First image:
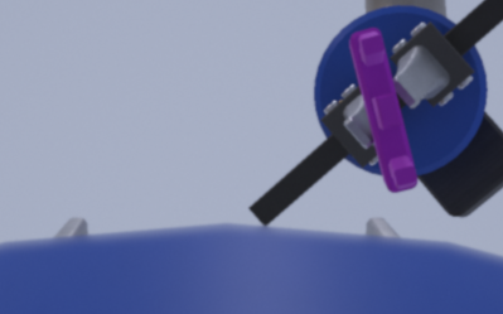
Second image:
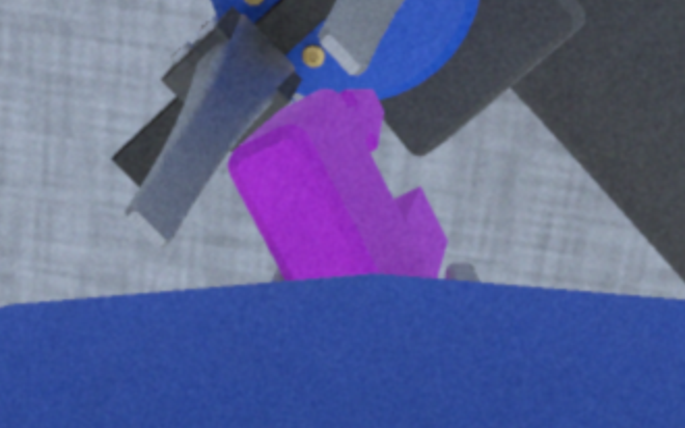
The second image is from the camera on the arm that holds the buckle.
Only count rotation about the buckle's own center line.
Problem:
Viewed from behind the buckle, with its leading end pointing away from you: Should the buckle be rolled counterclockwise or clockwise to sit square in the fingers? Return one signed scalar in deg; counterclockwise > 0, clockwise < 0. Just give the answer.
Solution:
-27
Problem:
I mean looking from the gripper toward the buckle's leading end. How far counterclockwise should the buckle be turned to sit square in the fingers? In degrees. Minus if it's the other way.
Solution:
-27
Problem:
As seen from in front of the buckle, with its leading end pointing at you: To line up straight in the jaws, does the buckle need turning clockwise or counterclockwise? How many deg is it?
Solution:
27° counterclockwise
